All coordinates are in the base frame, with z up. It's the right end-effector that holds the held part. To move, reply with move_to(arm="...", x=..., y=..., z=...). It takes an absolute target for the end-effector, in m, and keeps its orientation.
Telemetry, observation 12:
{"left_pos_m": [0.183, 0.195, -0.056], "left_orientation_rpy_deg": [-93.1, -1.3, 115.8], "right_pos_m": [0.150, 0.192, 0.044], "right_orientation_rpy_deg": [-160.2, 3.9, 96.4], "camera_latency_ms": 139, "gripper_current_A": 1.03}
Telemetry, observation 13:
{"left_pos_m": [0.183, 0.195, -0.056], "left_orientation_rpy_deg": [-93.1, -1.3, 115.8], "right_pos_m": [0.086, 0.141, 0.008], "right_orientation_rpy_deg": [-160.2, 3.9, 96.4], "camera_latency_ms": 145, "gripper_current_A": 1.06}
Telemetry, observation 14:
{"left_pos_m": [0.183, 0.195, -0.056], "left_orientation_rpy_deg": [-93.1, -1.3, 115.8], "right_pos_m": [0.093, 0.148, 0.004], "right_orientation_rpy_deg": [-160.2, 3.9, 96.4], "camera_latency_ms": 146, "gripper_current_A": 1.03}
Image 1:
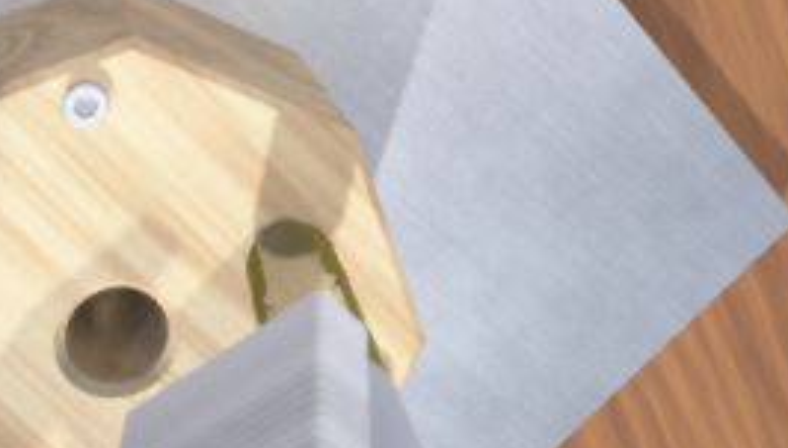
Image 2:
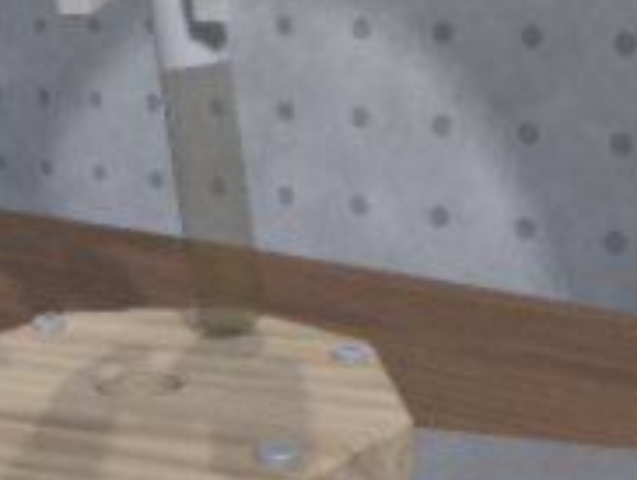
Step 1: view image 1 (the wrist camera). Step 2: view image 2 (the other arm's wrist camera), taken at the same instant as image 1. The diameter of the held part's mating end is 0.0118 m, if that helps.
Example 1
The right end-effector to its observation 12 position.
move_to(arm="right", x=0.150, y=0.192, z=0.044)
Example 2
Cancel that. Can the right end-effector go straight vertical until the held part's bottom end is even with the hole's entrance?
move_to(arm="right", x=0.093, y=0.148, z=0.001)
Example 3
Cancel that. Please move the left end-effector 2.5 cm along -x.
move_to(arm="left", x=0.158, y=0.195, z=-0.056)
